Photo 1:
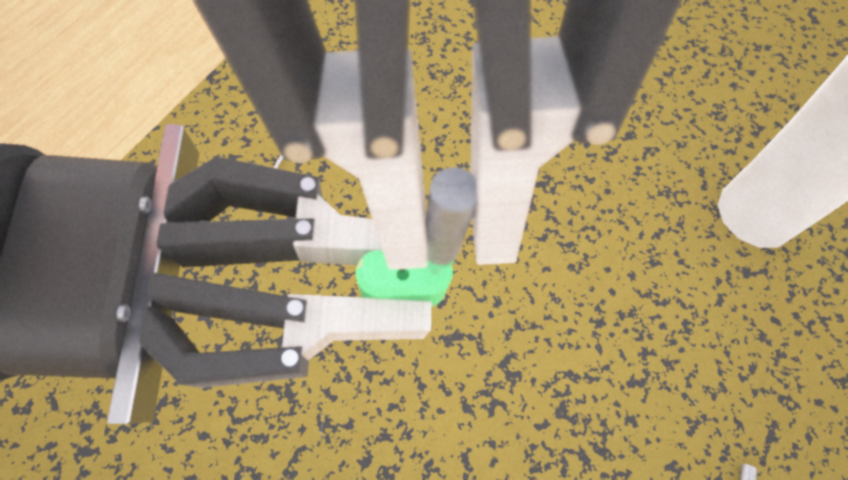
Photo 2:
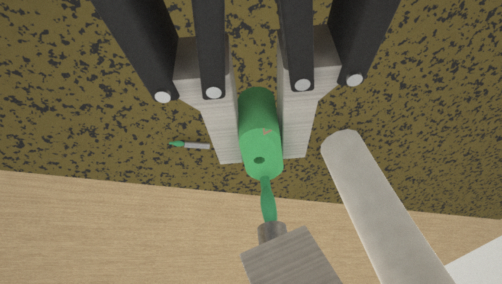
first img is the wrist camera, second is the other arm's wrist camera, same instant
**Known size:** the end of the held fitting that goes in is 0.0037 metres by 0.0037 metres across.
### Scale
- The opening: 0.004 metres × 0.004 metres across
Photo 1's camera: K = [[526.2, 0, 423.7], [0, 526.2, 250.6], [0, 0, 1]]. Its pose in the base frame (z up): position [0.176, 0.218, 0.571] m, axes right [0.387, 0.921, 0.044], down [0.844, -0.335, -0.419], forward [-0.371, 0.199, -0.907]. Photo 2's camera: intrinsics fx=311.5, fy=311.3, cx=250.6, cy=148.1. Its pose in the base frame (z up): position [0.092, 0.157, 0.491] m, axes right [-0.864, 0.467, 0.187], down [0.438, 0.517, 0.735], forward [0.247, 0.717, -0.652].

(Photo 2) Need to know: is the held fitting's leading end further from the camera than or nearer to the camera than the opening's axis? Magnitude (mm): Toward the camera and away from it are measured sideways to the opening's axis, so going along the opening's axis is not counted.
further, 9.9 mm
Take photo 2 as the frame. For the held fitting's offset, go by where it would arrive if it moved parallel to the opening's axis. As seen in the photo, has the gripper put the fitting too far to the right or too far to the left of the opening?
It has put it too far to the right.
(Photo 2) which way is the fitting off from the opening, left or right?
right
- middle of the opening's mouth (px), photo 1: [402, 274]
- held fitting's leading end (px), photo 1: [435, 269]
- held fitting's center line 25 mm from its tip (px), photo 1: [441, 242]
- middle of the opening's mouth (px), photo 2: [259, 160]
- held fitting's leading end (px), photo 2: [264, 178]
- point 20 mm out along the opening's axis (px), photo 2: [263, 208]
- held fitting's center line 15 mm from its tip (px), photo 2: [269, 212]
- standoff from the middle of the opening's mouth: 1.4 mm
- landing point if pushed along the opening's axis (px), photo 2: [264, 175]
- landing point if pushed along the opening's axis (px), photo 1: [434, 271]
